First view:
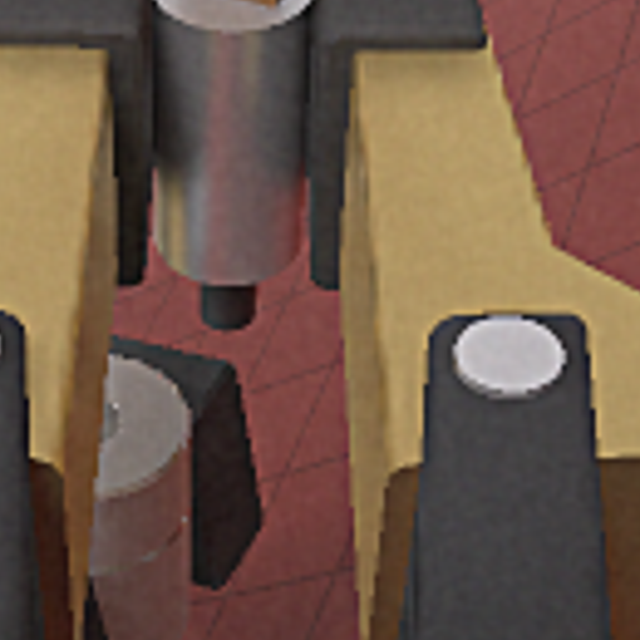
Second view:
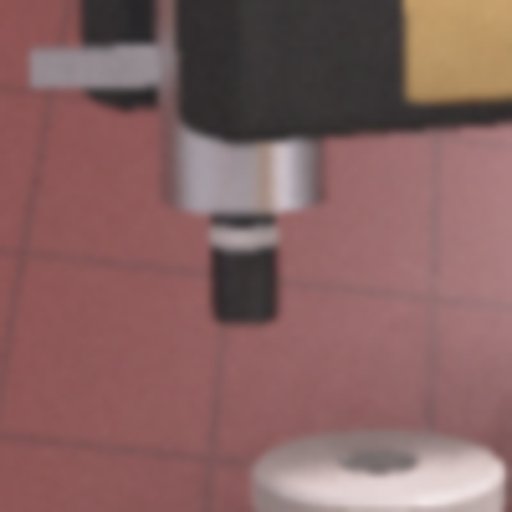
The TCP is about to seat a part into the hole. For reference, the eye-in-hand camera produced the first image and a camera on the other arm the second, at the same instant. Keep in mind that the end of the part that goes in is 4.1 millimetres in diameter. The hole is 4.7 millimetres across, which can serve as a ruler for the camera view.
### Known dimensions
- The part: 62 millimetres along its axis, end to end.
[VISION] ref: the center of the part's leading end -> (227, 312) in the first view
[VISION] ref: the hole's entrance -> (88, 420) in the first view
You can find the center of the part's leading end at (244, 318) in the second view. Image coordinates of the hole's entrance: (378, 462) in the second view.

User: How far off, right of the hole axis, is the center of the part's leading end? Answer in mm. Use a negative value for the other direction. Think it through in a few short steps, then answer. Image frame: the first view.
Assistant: Tip at (227, 312), hole at (88, 420)
Gap along the axis ≈ 7.0 mm
Pushed straight in, it lands at (226, 379)
Its miss has a component of 138.7 px right
Scale that way ≈ 13.97 px/mm
Offset = 138.7 / 13.97 = 9.9 mm
=> 9.9

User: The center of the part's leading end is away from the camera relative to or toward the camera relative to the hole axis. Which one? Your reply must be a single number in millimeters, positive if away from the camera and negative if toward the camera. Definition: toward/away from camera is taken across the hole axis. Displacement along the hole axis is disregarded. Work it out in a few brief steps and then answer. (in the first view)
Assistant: The first view: tip at (227, 312), hole at (88, 420)
The second view: tip at (244, 318), hole at (378, 462)
Let g be the gap along the axis, d the offset away from the first view's camera, and s the offset to the right in the first view
s ≈ 9.9 mm
In the first view it looks 7.1 mm out along the axis: 0.67 g + 0.74 d - 0.04 s = 7.1
In the second view it looks 8.7 mm out along the axis: 0.96 g - 0.14 d + 0.26 s = 8.7
Solving: g = 6.9 mm, d = 3.8 mm
=> 3.8

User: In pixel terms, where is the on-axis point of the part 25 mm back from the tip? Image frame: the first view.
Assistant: (232, 25)

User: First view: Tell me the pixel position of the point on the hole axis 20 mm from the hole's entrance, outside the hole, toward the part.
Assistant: (77, 213)

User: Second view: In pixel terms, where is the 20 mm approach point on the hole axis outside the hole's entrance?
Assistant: (378, 117)

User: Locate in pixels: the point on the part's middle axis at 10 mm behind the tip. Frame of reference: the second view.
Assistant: (242, 155)

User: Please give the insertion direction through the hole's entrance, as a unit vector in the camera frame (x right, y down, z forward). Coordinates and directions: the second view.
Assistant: [0.00, 0.98, 0.21]

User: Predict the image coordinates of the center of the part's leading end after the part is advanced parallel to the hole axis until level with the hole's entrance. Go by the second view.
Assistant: (246, 429)
